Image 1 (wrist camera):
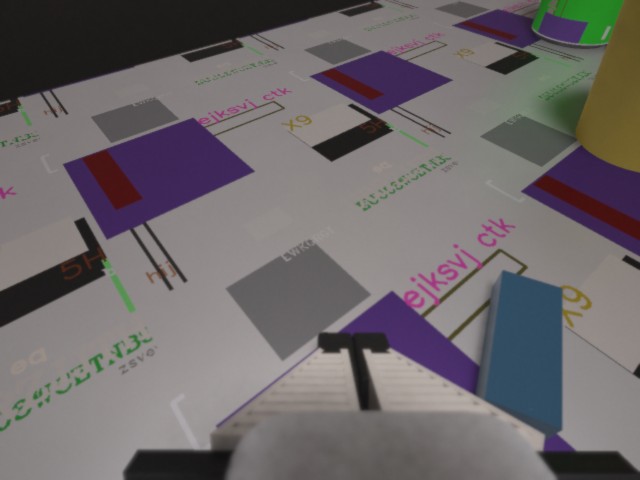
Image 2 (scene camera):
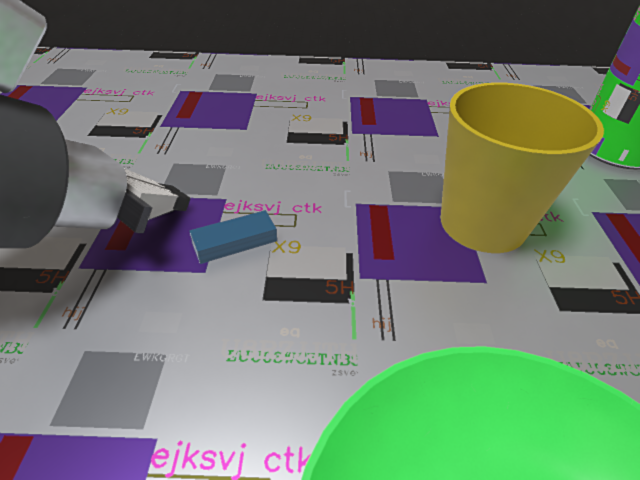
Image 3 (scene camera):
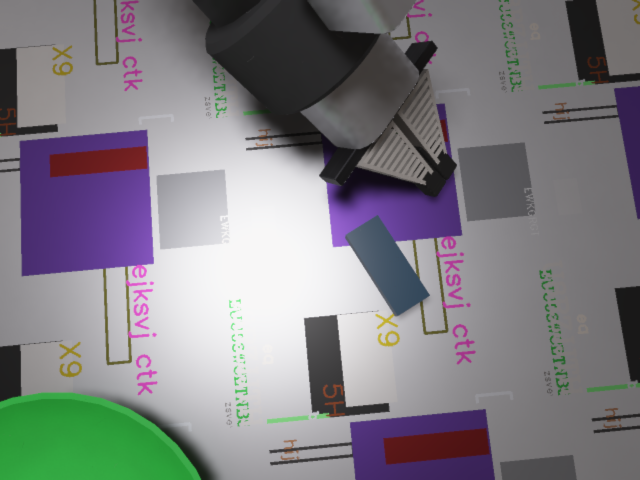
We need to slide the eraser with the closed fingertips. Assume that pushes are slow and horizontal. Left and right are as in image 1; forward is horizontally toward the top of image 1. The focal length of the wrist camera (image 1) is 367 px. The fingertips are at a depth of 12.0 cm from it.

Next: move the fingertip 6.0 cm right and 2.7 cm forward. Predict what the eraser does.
It slides, and turns clockwise by about 20° (seen from above).

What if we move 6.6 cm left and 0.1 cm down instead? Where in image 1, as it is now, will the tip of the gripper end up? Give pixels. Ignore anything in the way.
[151, 348]

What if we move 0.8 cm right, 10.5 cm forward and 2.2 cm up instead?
[358, 117]
